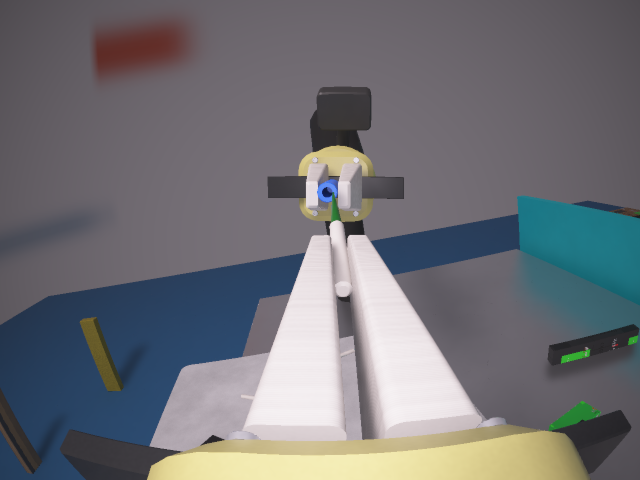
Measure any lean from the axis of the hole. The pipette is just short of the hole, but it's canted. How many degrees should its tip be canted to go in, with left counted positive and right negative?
-5°
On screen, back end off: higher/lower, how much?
Lower, 16°
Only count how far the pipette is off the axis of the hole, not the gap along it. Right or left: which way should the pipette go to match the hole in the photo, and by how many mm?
Left, 4.0 mm
